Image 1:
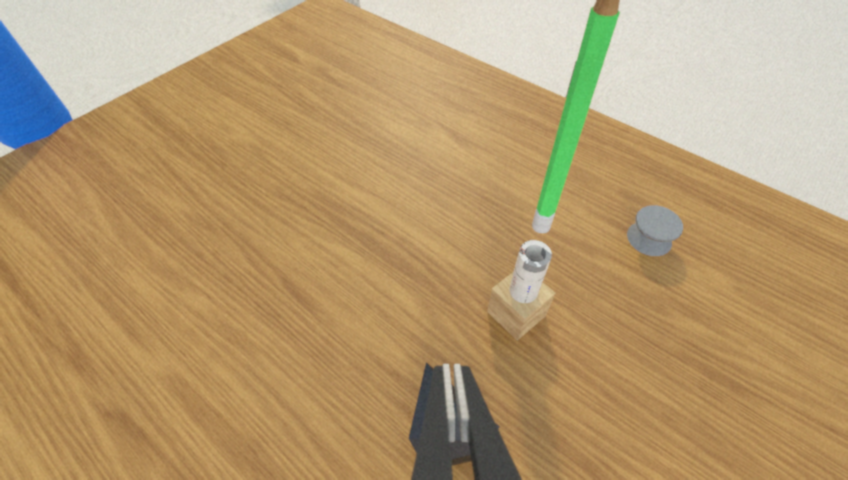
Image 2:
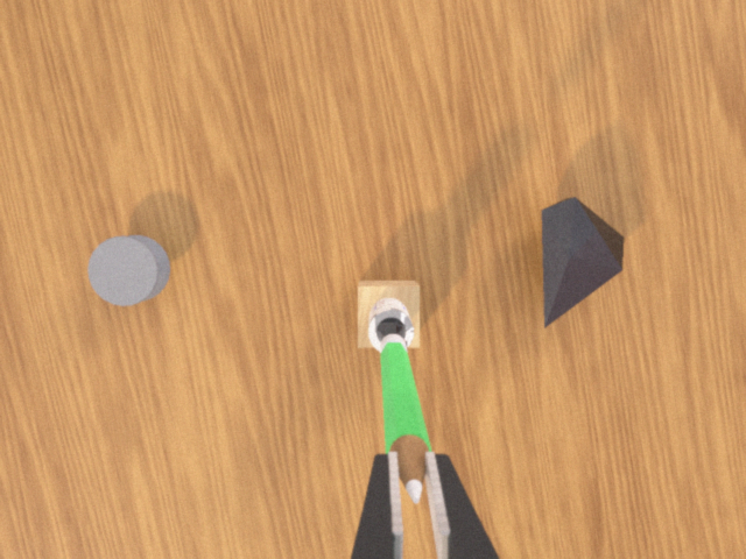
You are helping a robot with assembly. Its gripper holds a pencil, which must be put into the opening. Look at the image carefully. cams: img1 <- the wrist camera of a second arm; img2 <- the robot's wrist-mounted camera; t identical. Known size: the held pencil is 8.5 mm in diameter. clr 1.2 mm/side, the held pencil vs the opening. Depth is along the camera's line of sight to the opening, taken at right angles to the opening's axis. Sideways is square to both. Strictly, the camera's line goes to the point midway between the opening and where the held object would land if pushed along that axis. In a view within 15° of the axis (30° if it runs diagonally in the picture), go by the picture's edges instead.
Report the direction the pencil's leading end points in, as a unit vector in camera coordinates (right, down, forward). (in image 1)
[0.01, 0.59, 0.81]
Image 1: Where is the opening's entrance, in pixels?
(535, 253)
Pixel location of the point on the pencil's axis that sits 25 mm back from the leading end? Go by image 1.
(551, 190)
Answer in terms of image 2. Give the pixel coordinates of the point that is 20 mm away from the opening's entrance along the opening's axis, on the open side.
(392, 342)
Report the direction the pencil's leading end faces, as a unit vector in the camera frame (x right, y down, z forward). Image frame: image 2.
[0.00, -0.10, 1.00]
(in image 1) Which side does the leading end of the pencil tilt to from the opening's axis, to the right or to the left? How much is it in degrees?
0 degrees
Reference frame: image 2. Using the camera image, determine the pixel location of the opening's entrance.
(391, 332)
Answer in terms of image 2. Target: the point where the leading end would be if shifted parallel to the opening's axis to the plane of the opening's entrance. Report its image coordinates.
(391, 336)
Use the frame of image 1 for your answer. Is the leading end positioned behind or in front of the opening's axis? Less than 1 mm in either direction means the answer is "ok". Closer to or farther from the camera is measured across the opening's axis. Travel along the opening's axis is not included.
ok
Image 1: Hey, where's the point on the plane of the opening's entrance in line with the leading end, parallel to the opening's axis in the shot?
(533, 251)
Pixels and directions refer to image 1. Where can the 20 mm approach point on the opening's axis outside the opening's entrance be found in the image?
(543, 228)
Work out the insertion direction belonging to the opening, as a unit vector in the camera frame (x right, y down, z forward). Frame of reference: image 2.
[0.00, -0.09, 1.00]
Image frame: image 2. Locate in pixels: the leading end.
(392, 346)
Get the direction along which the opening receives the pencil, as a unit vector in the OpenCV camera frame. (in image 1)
[0.01, 0.59, 0.81]
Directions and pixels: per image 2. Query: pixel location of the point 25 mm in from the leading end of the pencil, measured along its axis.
(395, 362)
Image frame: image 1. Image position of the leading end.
(540, 227)
